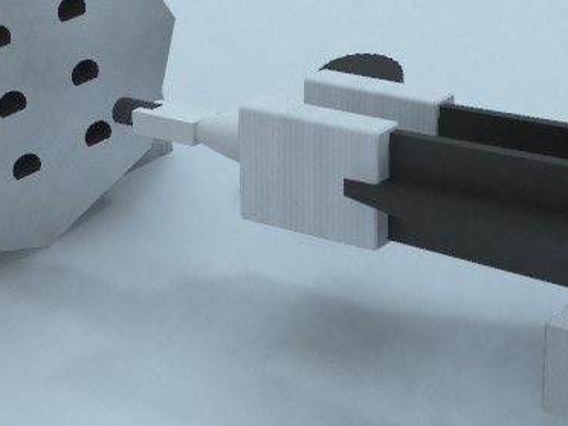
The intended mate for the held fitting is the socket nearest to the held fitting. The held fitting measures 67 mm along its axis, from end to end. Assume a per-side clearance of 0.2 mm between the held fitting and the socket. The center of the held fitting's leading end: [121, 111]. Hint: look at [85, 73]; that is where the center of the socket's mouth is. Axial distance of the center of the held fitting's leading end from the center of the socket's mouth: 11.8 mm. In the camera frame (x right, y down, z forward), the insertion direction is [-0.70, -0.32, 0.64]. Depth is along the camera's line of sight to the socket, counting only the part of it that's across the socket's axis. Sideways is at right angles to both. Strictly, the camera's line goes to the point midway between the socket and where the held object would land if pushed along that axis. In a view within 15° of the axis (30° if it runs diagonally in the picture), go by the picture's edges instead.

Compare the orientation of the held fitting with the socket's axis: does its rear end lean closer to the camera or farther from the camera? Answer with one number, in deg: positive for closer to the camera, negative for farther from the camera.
-10.4
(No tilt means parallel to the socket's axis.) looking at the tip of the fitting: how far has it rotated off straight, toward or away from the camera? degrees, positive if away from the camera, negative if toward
-10.4°
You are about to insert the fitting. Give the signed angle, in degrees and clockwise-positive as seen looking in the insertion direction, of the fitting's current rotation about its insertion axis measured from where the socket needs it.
+13.8°
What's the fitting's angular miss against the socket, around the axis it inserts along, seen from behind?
13.8 degrees clockwise
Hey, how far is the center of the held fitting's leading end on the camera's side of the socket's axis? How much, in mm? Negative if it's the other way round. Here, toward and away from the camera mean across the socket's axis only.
-4.0
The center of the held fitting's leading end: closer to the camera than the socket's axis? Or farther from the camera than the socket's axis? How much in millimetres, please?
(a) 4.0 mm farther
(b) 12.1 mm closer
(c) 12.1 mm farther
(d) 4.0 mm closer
a
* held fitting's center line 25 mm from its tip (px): [219, 131]
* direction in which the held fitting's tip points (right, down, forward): [-0.89, -0.15, 0.43]
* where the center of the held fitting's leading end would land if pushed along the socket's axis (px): [91, 91]
